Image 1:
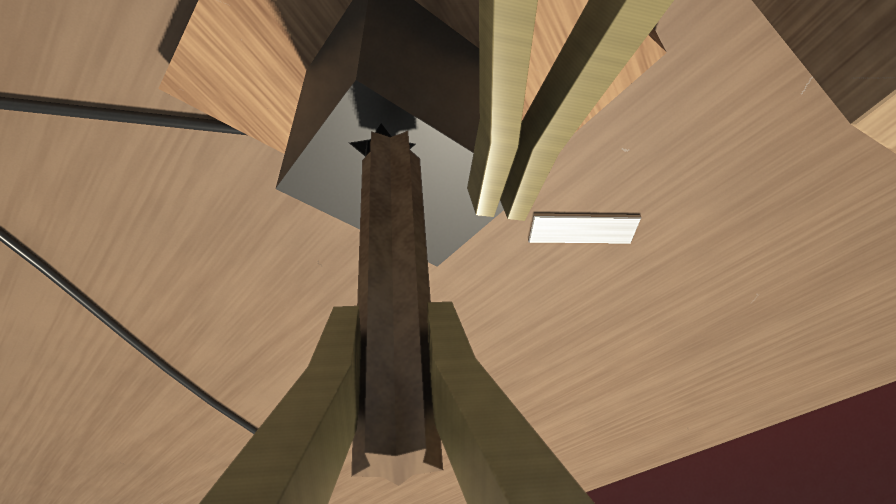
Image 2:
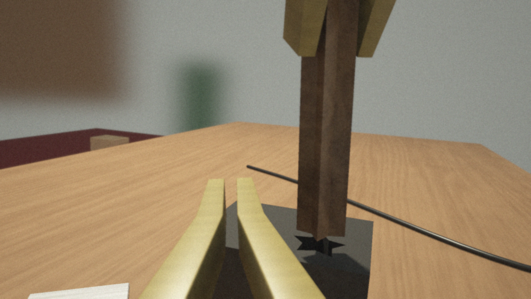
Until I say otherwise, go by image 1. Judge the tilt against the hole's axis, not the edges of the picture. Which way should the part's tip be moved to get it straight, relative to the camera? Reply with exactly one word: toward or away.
toward

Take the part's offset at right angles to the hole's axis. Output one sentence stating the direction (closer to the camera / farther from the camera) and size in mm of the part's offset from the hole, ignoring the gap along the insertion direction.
The part is 7 mm closer to the camera.

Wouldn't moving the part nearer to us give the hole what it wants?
No

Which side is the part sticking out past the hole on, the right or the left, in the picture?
right

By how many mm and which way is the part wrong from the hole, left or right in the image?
2 mm right

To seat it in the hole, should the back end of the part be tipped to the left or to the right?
left

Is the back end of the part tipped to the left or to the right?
right
